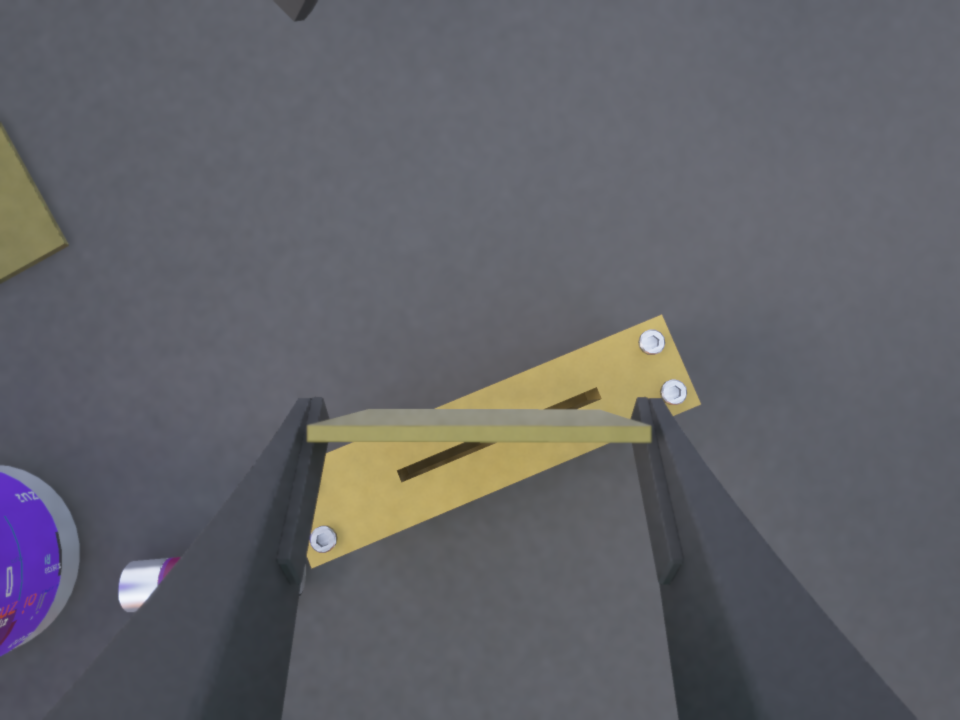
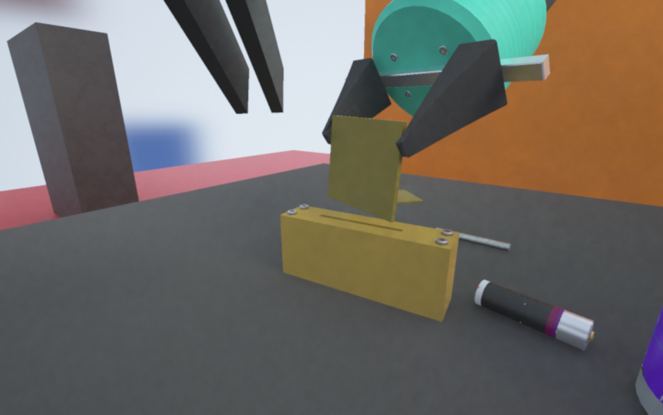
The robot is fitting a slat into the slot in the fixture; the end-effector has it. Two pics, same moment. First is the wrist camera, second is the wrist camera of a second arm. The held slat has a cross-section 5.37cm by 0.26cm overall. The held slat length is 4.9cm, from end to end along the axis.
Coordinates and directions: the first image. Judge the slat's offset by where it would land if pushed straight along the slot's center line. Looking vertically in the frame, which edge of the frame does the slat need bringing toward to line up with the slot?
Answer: The bottom edge
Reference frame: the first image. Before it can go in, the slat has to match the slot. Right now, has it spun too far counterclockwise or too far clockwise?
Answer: clockwise
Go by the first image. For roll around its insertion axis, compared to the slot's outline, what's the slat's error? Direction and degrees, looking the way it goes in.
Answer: Clockwise 22°
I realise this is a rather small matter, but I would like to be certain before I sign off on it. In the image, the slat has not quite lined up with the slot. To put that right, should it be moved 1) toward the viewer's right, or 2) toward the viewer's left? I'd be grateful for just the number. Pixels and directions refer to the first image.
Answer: 1
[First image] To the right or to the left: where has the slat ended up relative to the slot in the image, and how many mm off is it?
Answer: To the left, 4.3 mm
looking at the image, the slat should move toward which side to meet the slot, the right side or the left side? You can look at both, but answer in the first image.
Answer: the right side
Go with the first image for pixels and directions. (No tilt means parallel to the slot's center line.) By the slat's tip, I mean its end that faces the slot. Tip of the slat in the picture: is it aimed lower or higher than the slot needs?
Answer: higher
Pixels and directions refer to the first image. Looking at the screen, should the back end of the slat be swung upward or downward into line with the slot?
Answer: upward
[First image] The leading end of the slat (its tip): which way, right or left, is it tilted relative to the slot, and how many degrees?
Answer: Right, 2°
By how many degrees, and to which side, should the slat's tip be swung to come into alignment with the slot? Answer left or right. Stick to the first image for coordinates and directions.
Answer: 2 degrees, left
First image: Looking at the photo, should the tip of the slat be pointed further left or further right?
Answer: It should be pointed further left.
